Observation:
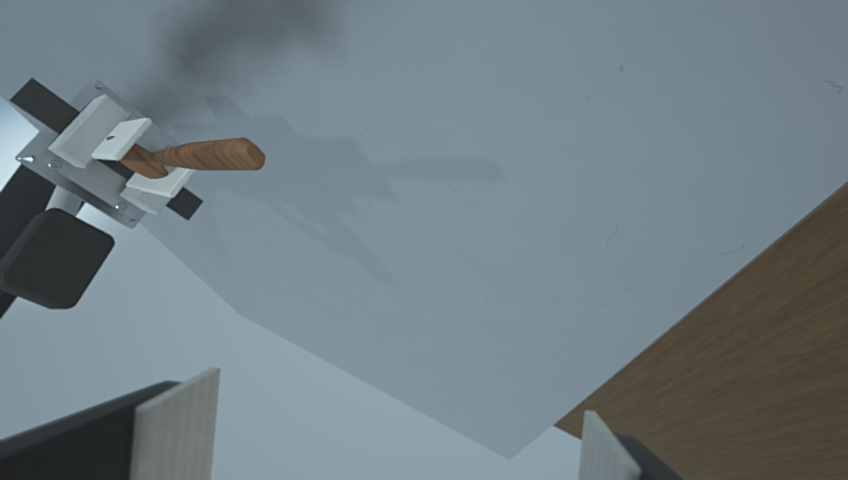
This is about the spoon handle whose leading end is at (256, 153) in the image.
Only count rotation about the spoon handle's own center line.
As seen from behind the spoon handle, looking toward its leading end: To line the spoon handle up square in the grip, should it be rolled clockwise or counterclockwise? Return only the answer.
Clockwise

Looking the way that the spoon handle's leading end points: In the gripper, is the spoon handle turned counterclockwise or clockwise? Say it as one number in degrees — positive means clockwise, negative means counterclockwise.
-4.5

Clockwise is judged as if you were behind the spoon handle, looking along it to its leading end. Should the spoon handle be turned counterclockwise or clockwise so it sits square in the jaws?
Clockwise
